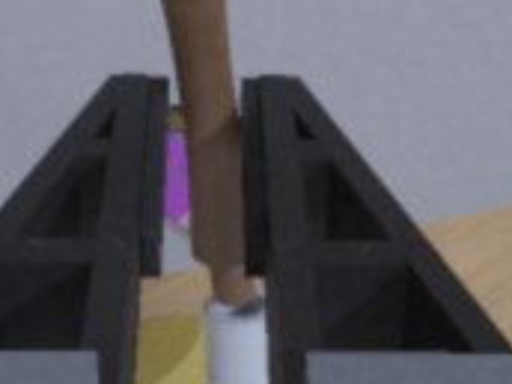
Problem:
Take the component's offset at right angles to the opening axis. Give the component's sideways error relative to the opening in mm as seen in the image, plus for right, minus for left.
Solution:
-0.6 mm
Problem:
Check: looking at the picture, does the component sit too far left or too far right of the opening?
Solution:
Too far left
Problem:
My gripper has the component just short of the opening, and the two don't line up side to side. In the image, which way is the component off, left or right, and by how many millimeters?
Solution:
Left, 0.6 mm
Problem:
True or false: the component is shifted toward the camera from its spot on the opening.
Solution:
True
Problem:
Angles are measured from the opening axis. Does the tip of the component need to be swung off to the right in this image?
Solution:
No.
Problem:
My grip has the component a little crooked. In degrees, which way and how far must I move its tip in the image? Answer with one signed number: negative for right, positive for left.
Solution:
4.6°
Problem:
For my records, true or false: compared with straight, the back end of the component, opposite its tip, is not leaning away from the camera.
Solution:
True
